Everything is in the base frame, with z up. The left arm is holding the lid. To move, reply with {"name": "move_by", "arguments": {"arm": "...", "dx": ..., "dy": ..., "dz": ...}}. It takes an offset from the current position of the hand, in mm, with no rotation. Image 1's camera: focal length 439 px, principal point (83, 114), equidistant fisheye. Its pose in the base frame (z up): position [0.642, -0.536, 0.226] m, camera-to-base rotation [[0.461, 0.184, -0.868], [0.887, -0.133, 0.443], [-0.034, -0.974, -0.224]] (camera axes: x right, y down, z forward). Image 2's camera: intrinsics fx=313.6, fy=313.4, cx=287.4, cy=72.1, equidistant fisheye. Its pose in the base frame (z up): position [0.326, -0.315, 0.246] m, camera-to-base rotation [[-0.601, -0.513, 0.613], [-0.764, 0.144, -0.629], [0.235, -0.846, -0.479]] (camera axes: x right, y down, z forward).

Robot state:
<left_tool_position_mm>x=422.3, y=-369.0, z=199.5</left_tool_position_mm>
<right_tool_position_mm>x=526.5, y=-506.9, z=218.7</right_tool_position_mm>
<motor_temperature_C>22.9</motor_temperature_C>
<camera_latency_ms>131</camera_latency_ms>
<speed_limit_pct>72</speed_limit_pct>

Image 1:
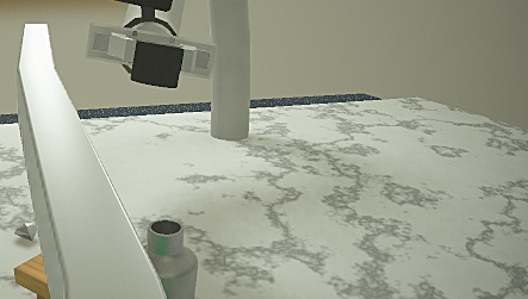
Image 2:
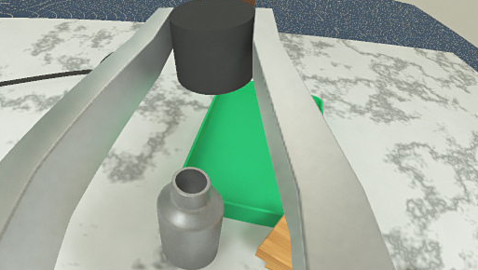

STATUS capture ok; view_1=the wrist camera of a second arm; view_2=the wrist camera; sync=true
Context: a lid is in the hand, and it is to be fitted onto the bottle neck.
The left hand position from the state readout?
x=422.3, y=-369.0, z=199.5
